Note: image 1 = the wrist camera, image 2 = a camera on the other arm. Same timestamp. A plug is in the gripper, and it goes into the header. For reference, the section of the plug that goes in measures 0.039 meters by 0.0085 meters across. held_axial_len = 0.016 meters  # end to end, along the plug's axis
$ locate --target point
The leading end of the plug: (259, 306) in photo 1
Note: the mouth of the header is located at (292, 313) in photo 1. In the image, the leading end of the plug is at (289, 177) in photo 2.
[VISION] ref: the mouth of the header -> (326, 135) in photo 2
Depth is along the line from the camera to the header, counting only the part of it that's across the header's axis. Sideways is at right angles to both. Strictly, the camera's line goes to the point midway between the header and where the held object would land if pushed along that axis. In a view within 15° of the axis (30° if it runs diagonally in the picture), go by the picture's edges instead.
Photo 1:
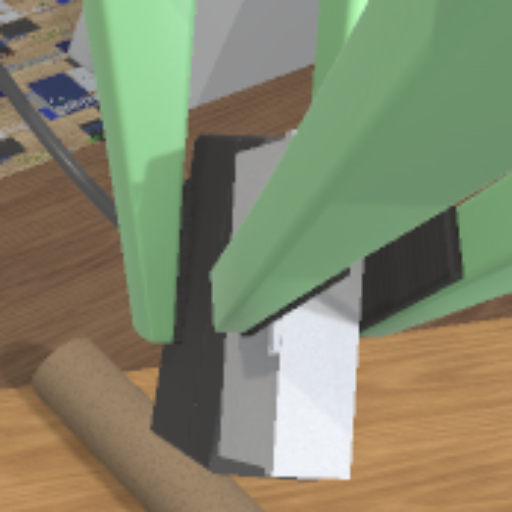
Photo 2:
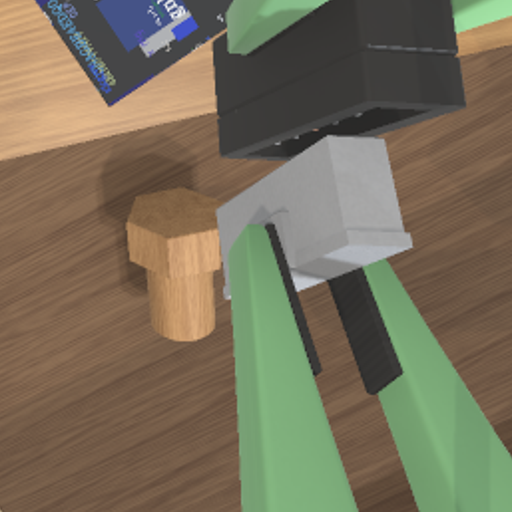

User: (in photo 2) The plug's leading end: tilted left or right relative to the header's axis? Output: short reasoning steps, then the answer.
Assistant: Leading end at (289, 177)
10 mm back along its center line: (299, 236)
If it were straight, that would be at (295, 238)
The difference has a component of 4.9 px right
At about 6.86 px/mm, that's 4.9 / 6.86 = 0.7 mm
Its tail end leans asin(0.7 / 10) = 4° that way, so its leading end points left
Final answer: left
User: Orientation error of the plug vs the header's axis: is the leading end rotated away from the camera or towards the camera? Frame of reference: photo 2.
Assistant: away
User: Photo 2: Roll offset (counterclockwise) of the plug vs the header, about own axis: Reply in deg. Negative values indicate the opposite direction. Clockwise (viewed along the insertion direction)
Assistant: +2
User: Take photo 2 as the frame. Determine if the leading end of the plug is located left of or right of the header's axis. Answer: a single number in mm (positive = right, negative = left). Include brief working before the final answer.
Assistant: Leading end at (289, 177), header at (326, 135)
Gap along the axis ≈ 7.6 mm
Pushed straight in, it lands at (285, 131)
Its miss has a component of 40.0 px left
Scale that way ≈ 6.6 px/mm
Offset = 40.0 / 6.6 = 6.1 mm
Final answer: -6.1
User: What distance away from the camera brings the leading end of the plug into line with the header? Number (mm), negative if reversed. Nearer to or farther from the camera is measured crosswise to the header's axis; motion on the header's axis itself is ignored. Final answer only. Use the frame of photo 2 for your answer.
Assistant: +5.4
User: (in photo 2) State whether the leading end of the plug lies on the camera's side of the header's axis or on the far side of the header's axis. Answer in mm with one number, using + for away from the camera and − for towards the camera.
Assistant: -5.4
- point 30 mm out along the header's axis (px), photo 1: (414, 352)
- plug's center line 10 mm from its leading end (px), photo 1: (296, 306)
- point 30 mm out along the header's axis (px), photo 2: (344, 319)
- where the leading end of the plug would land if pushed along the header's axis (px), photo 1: (235, 298)
